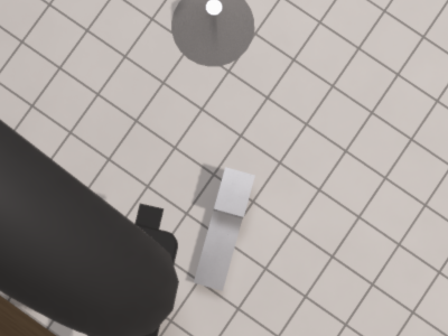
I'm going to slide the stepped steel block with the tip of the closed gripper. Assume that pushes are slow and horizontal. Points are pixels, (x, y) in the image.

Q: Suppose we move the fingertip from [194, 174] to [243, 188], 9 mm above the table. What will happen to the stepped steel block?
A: It slides, and turns clockwise by about 30° (seen from above).
